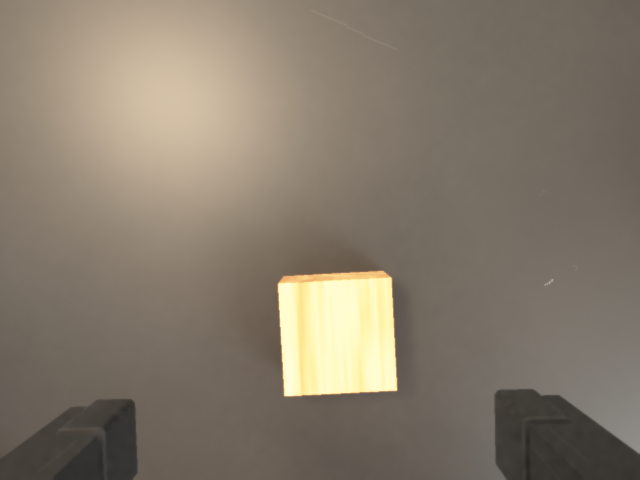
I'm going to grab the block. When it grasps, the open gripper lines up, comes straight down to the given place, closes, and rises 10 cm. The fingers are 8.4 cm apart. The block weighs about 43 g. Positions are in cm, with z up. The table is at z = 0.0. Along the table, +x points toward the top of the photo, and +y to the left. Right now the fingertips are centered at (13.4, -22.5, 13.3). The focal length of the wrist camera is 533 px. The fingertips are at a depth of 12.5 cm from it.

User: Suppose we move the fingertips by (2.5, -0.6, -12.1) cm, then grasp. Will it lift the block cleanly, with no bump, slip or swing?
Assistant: Yes
